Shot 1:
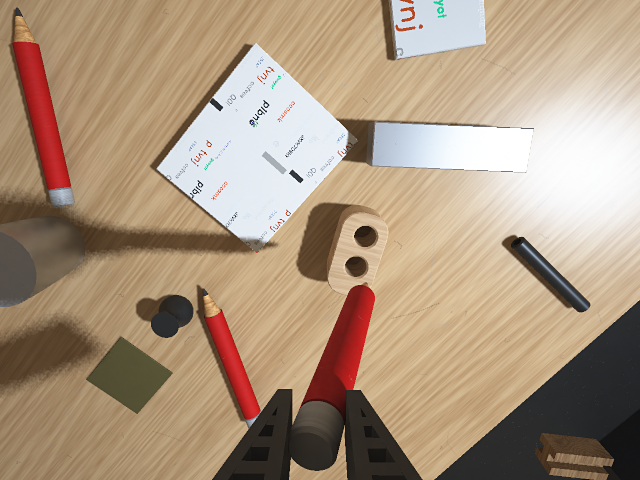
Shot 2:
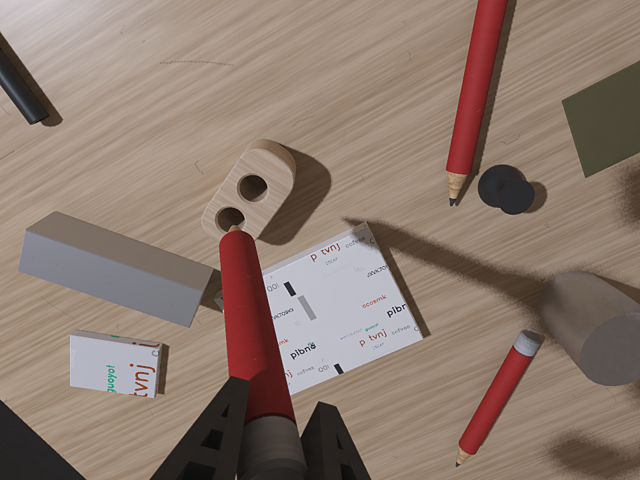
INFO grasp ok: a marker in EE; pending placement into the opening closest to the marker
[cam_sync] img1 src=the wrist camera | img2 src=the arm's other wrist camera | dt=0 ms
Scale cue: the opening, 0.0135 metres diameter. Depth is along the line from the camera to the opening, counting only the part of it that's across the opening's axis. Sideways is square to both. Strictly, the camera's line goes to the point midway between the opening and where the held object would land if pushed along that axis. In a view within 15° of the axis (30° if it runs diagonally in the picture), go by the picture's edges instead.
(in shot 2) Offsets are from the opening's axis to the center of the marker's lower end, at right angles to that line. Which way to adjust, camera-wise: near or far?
Near.
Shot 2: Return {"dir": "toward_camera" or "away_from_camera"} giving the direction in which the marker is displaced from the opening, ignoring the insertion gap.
{"dir": "away_from_camera"}
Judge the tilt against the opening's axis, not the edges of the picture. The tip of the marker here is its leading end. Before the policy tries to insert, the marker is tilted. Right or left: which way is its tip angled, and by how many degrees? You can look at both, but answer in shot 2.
Left, 13 degrees
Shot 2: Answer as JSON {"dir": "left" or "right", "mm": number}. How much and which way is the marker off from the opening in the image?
{"dir": "left", "mm": 1.6}
